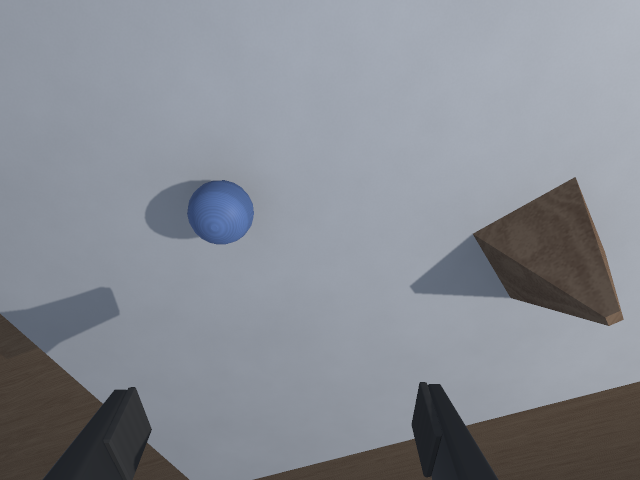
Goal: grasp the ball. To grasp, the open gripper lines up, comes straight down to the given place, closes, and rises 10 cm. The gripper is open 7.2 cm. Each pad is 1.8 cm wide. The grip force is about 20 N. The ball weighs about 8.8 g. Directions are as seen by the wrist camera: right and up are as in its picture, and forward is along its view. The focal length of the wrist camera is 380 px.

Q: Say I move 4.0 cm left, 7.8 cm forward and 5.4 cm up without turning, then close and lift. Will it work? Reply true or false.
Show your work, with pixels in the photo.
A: Open fingertips: (135, 219) and (288, 217)
Their height above the table: 1.8 cm
Way in: clear.
The fingers overlap it by 1.3 cm from their tips.
Width at the pads: 2.9 cm
Once gripped, the pads press on it about 10° from head-on.
Weight: about 8.8 g
Center of mass: (221, 212), 0.2 cm horizontally from the middle of where it's gripped
The pads can hold that.
Answer: true
